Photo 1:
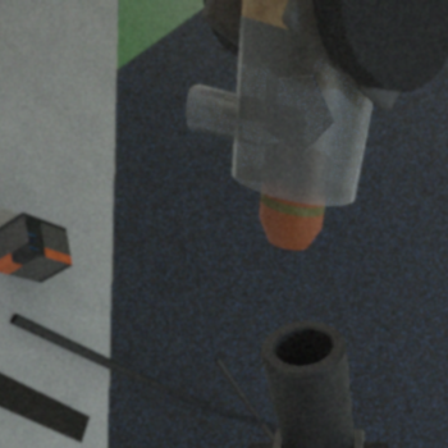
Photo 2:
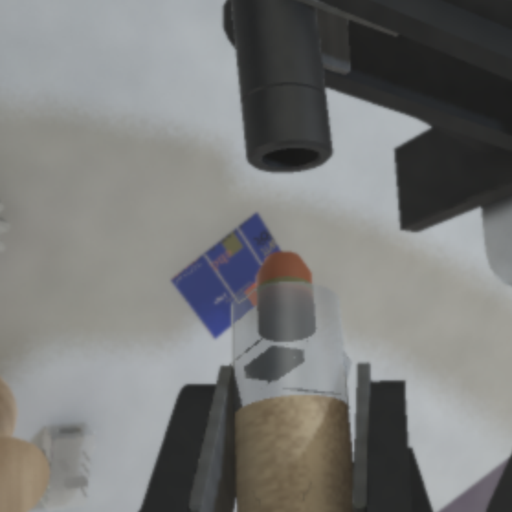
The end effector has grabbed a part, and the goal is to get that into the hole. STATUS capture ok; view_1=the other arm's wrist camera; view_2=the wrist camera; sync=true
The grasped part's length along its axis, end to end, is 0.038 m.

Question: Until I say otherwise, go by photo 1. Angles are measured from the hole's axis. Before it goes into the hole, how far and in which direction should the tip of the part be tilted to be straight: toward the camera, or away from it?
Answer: 8° away from the camera
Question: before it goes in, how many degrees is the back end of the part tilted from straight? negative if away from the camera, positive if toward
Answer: -8°
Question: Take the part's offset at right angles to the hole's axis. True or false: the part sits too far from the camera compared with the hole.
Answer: True
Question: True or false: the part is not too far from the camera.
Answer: False
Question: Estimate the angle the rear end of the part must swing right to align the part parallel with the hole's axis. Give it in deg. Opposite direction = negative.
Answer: -15
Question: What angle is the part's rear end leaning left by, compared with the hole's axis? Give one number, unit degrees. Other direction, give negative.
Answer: -15
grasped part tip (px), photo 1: (288, 242)
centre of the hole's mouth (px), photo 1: (303, 345)
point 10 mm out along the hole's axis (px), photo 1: (291, 272)
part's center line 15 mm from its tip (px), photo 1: (308, 78)
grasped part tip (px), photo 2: (283, 259)
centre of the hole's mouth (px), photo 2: (290, 159)
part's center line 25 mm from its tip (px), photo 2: (296, 479)
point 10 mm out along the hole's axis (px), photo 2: (299, 241)
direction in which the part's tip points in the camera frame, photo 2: [-0.11, -0.90, 0.42]
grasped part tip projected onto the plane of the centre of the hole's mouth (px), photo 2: (272, 158)
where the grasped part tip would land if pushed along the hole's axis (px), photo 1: (303, 333)
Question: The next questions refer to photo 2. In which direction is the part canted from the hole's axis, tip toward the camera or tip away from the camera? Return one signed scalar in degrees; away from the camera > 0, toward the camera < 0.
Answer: +17
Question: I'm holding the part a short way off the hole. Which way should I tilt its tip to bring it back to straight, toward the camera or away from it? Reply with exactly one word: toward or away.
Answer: toward
